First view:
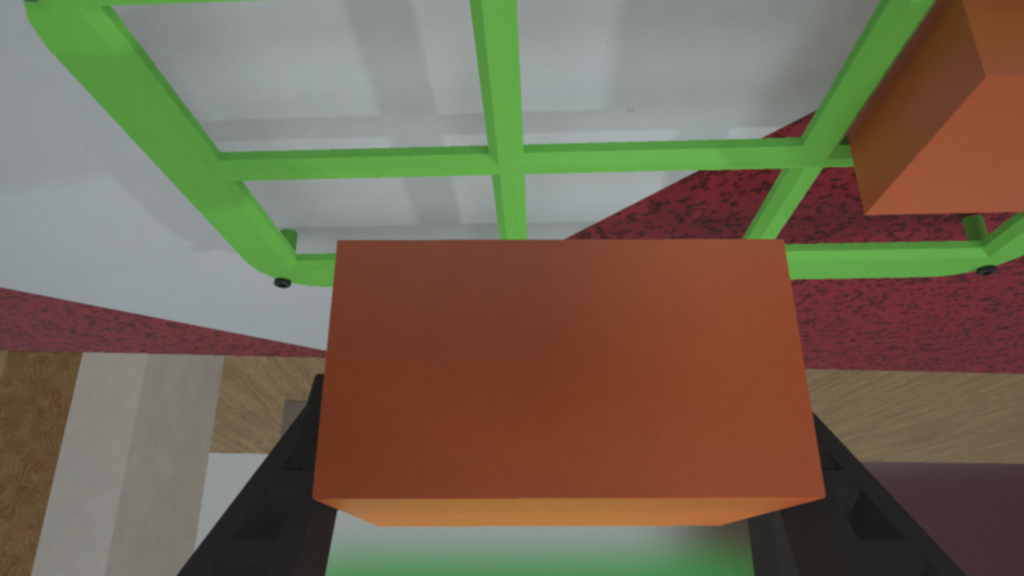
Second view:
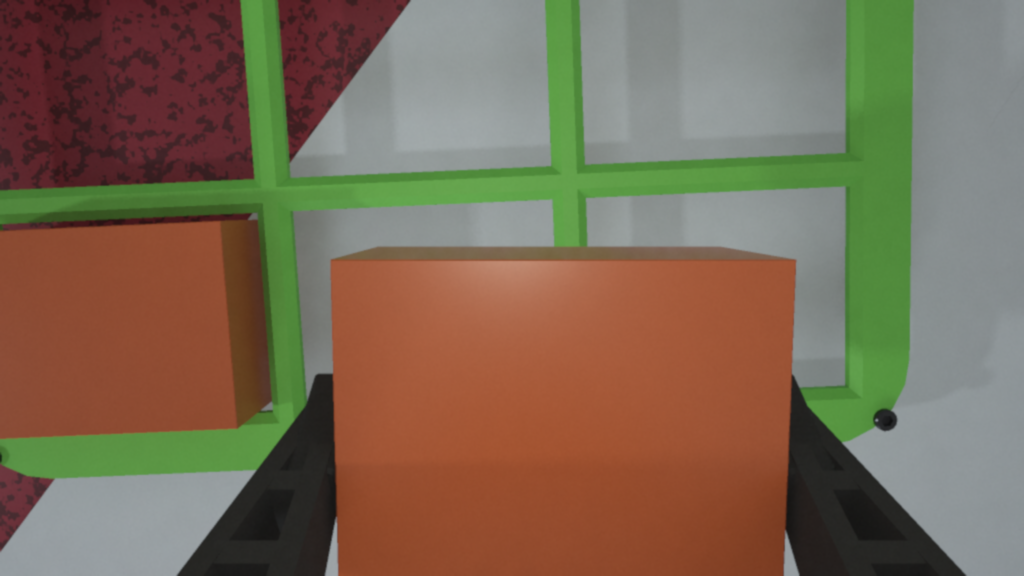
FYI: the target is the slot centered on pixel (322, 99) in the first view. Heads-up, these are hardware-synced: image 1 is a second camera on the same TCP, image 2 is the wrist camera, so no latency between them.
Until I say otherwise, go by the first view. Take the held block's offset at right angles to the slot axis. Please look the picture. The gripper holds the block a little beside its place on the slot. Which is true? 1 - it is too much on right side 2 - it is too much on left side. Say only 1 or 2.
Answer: 1
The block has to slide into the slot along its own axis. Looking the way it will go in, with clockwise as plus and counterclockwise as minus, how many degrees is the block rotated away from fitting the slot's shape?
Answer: +2.5°
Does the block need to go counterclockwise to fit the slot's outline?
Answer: Yes
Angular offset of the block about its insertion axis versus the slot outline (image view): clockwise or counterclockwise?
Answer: clockwise
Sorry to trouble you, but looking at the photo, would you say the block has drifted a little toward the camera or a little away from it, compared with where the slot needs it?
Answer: toward
